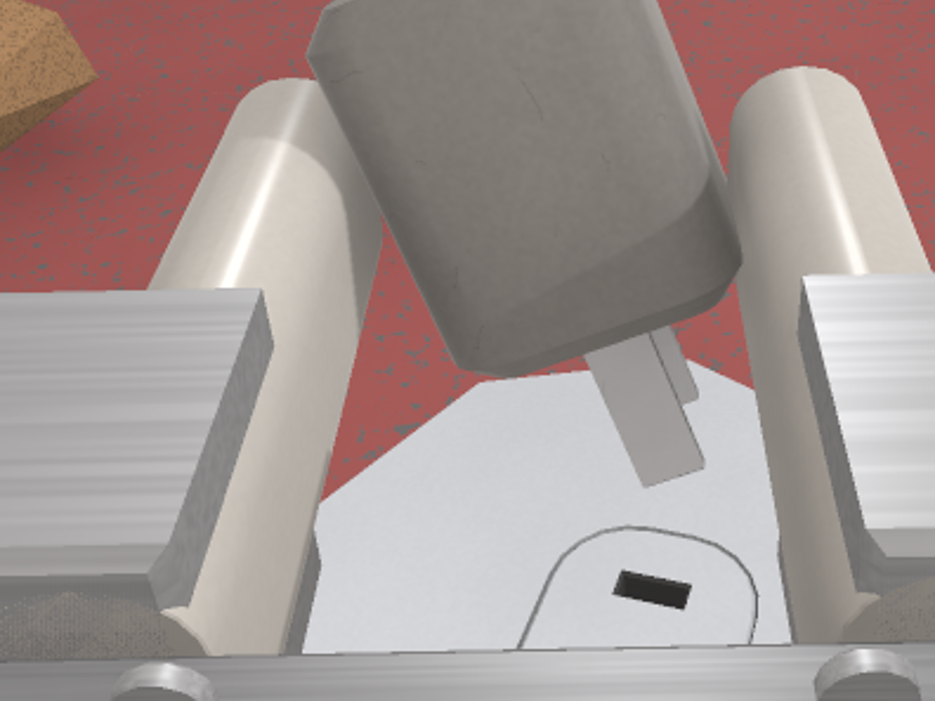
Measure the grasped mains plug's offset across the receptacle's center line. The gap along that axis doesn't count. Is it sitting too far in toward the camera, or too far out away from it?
Too far out away from it

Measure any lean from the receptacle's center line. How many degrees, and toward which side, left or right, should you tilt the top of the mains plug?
18 degrees, right

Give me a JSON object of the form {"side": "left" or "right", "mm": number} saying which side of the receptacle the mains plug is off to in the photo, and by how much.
{"side": "right", "mm": 5.3}

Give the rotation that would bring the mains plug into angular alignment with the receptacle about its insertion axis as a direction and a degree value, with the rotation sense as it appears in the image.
clockwise 18 deg

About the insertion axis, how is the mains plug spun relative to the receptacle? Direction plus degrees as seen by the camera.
CCW 18°

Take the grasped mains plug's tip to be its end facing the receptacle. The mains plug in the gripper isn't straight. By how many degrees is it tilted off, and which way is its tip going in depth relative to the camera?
12°, tip toward the camera

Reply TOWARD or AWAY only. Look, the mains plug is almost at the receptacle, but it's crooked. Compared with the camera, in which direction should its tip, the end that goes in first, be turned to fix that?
AWAY

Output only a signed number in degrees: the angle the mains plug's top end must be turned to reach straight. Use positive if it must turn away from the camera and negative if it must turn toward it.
-12
